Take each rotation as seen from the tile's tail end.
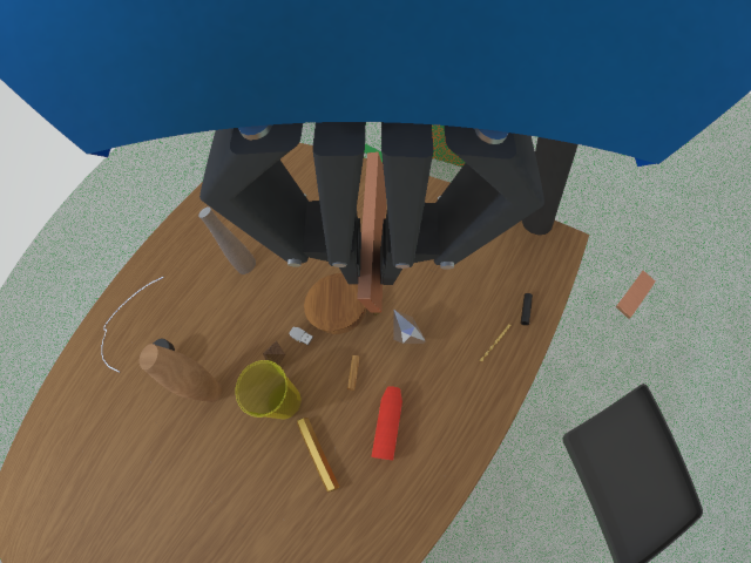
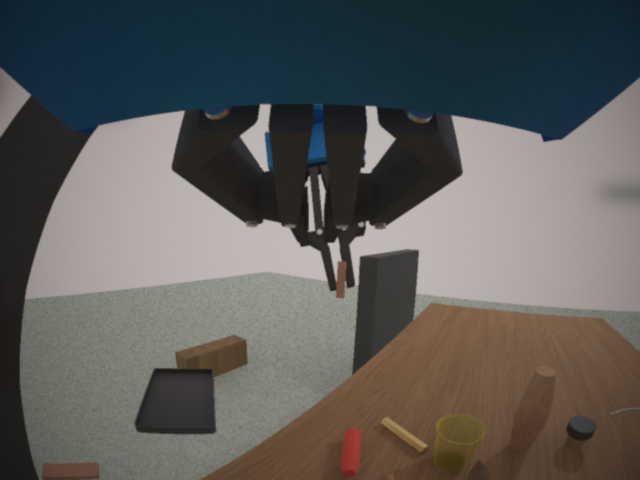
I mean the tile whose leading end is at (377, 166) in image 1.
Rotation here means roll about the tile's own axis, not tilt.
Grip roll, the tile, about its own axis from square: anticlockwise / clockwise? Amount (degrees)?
Anticlockwise, 13°
